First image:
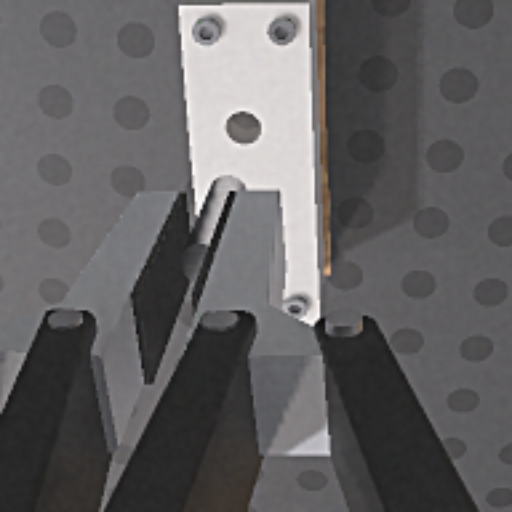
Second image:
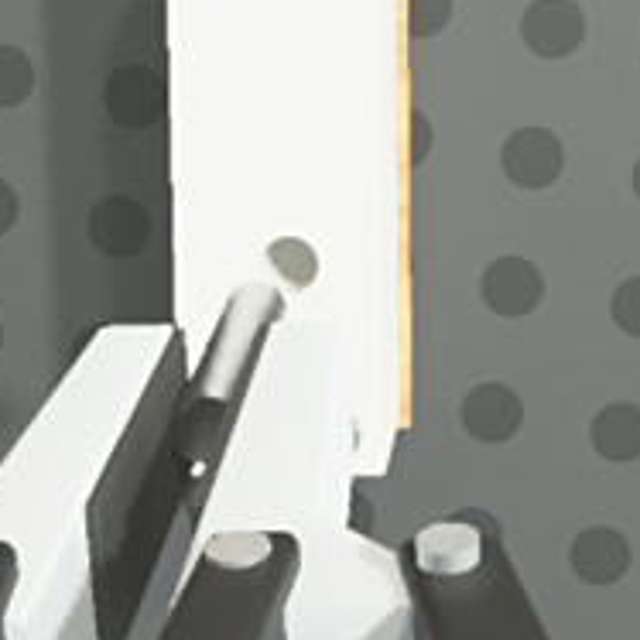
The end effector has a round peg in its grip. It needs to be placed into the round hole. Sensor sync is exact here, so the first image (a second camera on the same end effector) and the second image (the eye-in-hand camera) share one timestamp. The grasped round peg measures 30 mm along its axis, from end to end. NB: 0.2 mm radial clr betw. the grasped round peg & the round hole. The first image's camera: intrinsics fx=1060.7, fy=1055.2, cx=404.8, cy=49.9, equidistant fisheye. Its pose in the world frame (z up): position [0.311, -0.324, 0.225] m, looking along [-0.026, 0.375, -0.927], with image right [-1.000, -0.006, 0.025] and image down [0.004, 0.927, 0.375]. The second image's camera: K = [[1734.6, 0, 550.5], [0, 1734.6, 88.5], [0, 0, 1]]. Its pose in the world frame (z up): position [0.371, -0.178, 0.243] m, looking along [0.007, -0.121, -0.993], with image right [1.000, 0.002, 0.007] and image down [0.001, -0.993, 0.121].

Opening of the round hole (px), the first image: [243, 128]
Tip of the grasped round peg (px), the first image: [228, 192]
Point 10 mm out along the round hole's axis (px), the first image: [238, 150]
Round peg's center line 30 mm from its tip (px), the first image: [202, 262]
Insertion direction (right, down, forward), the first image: [-0.03, -0.37, 0.93]
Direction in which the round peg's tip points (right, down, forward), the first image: [-0.02, -0.25, 0.97]
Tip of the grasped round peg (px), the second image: [255, 311]
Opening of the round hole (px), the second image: [289, 264]
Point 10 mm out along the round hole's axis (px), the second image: [277, 283]
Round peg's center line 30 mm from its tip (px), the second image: [209, 428]
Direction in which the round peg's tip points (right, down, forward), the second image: [-0.02, -0.25, 0.97]
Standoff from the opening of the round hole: 26.2 mm
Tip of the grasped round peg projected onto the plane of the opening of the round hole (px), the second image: [289, 259]
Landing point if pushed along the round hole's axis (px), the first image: [243, 131]
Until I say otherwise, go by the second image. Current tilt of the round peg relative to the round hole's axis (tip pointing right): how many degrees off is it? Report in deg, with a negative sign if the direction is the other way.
-1
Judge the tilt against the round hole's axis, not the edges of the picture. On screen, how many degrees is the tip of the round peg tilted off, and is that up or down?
8°, up
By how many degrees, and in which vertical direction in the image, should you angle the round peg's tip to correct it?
8° down
